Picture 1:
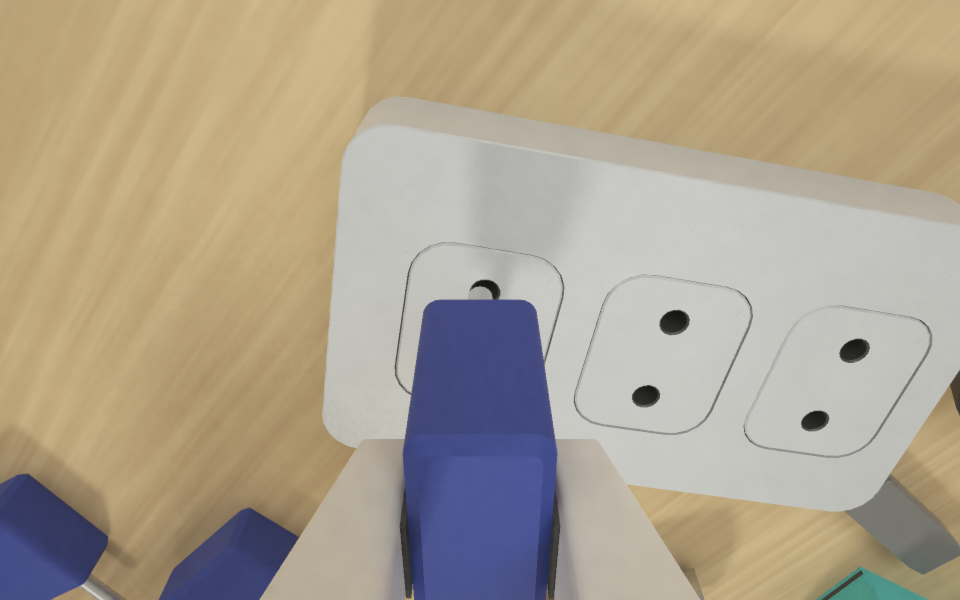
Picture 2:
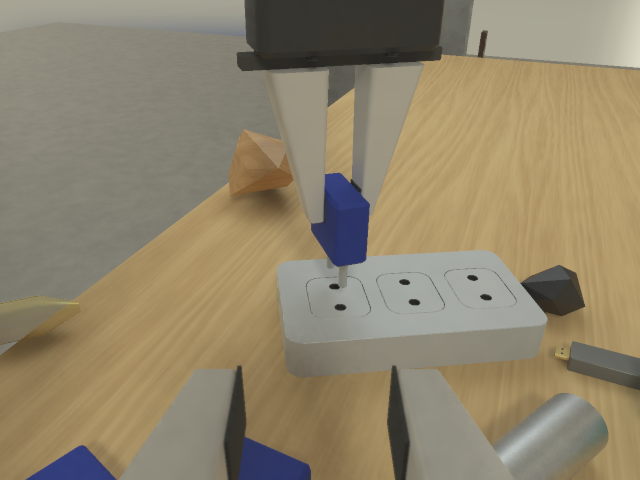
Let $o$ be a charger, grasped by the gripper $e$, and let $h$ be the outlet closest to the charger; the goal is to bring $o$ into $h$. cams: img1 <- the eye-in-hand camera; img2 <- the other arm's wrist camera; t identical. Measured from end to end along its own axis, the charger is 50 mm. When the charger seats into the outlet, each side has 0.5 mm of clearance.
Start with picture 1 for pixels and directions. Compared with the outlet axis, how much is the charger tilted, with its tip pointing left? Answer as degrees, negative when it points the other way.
0
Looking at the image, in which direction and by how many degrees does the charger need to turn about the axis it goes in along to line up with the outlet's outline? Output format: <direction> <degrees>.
clockwise 10
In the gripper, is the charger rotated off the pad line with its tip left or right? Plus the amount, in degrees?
0°
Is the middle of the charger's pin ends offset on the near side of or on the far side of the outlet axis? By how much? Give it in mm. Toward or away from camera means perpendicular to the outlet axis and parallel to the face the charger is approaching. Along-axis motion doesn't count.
near side, 5 mm
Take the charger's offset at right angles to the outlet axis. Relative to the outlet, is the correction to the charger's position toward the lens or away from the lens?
Away from the lens
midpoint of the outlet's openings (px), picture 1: x=476, y=333
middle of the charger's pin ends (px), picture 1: x=480, y=340
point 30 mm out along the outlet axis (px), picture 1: x=475, y=432
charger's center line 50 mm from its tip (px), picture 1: x=480, y=569
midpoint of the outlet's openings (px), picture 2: x=337, y=296
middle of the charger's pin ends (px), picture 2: x=336, y=276
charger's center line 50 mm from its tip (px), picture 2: x=339, y=187
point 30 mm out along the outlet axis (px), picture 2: x=339, y=246
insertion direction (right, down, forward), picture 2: [-0.01, 0.87, 0.50]
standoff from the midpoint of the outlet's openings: 10 mm
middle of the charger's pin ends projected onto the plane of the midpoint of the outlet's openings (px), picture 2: x=335, y=291
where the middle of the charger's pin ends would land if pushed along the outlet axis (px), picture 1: x=480, y=313
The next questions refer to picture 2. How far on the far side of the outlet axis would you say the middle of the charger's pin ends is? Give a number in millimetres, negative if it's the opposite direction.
5
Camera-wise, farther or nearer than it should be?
Farther
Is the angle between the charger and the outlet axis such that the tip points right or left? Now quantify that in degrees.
0°
